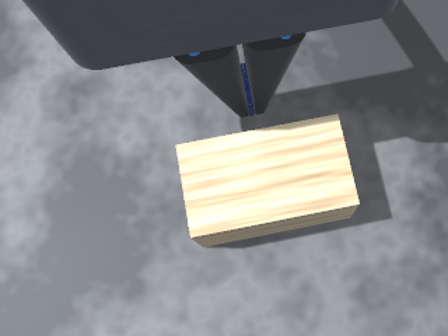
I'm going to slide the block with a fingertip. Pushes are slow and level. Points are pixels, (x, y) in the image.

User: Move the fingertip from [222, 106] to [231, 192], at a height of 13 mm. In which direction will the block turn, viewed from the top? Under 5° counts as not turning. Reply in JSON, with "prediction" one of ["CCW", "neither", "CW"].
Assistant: {"prediction": "CCW"}
